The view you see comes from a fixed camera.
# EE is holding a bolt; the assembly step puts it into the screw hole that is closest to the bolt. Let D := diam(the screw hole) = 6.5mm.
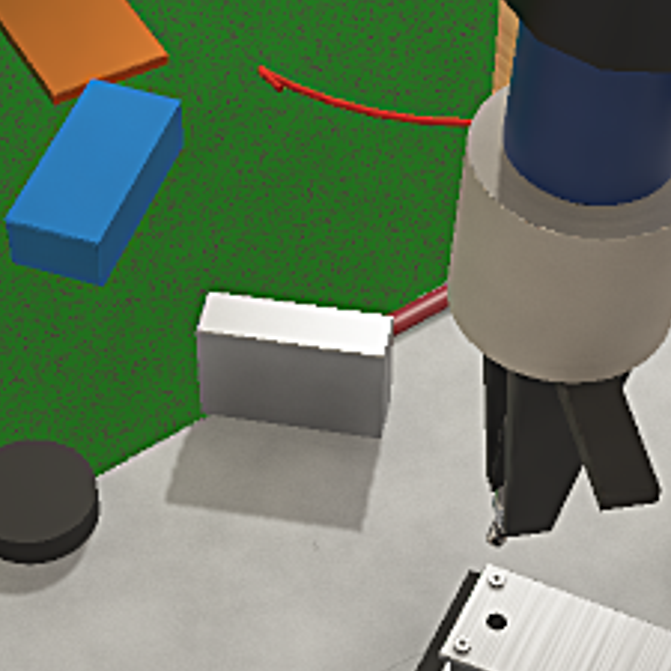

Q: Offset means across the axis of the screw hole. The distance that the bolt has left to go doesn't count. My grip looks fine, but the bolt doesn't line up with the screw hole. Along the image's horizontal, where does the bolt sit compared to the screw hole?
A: To the left of it.

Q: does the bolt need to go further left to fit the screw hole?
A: no
